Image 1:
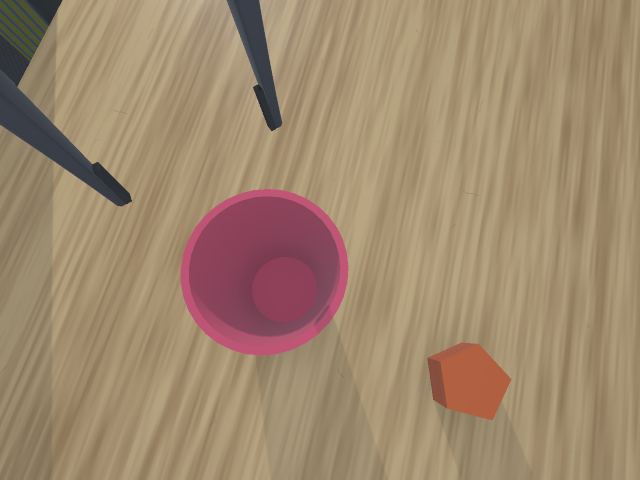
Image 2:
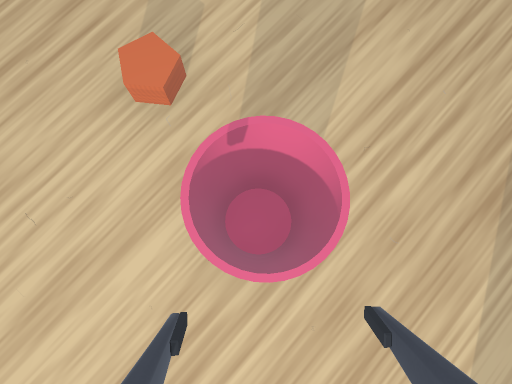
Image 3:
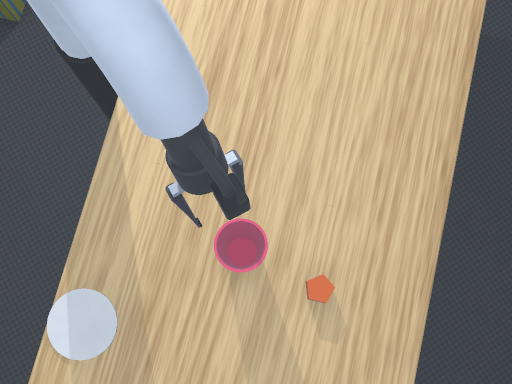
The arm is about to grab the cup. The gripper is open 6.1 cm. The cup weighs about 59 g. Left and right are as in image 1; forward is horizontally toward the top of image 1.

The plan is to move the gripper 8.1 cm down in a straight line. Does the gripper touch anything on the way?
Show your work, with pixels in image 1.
Path of the gripper's tip: (202, 162) to (244, 220)
Height above the table: 11.0 cm to 2.9 cm
Nothing is in the way.
Answer: No.
